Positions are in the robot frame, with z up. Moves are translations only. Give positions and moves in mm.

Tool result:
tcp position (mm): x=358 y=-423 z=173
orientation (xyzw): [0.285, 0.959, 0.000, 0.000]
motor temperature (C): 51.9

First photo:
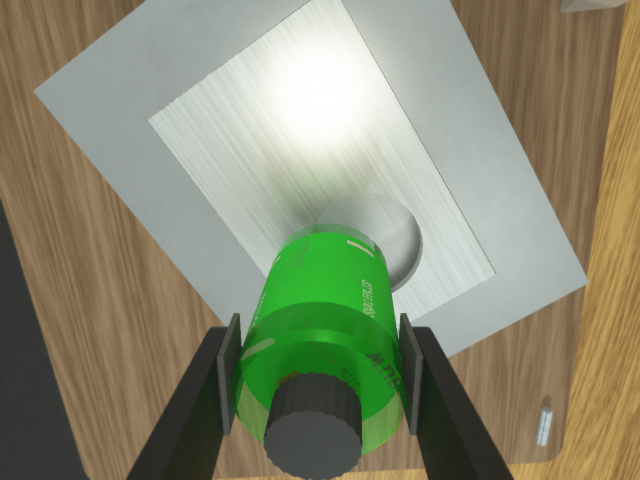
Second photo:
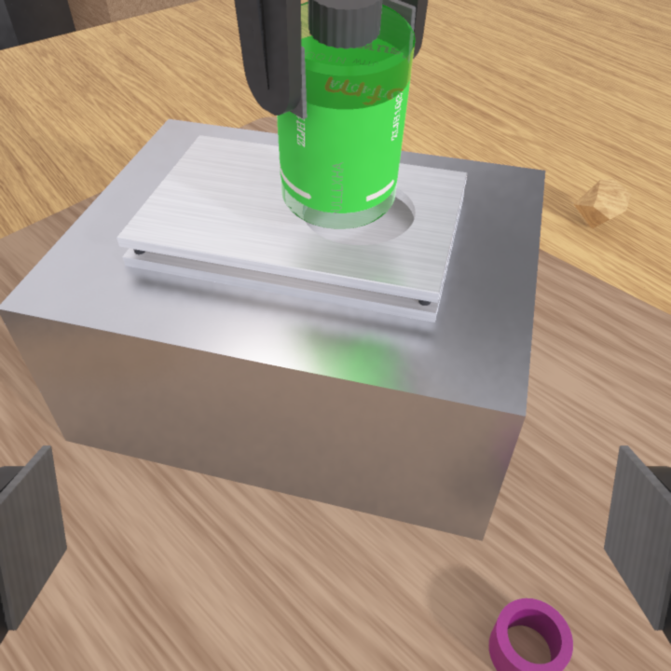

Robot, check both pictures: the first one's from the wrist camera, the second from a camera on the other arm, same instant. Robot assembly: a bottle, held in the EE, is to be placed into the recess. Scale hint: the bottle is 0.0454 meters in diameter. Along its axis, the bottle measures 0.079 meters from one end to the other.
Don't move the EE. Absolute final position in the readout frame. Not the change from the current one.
x=358 y=-423 z=173
